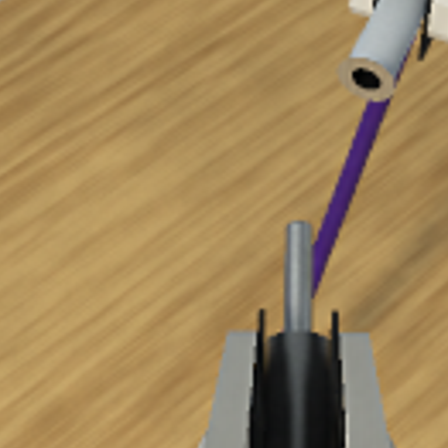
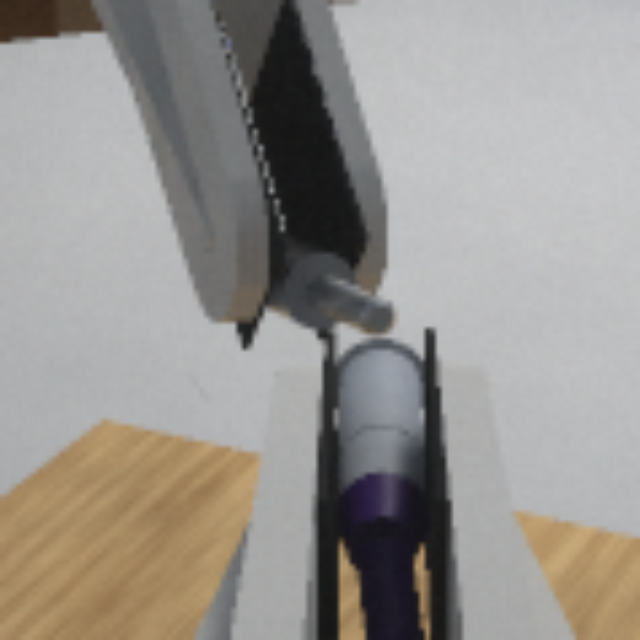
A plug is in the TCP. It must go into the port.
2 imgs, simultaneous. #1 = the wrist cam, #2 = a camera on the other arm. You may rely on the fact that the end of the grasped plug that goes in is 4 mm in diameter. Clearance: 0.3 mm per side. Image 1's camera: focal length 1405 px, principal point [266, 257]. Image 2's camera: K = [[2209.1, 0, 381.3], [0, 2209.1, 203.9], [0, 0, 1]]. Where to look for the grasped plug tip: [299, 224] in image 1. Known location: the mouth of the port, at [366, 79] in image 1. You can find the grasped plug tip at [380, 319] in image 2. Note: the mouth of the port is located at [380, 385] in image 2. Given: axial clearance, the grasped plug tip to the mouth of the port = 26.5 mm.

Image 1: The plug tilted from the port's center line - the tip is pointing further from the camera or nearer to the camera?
nearer
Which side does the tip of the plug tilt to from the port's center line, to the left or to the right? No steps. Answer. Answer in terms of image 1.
left
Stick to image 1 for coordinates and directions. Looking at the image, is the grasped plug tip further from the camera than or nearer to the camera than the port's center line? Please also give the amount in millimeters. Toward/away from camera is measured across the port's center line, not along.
further, 3 mm
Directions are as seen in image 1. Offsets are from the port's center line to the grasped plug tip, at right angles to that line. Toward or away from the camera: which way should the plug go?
Toward the camera
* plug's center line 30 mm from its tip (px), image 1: [297, 426]
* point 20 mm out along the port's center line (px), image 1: [317, 179]
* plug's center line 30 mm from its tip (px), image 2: [285, 275]
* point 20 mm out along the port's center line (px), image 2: [379, 315]
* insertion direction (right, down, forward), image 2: [0.00, 0.28, -0.96]
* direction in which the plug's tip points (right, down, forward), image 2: [0.37, 0.12, -0.92]
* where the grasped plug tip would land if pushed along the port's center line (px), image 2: [381, 412]
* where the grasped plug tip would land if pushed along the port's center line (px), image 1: [365, 90]
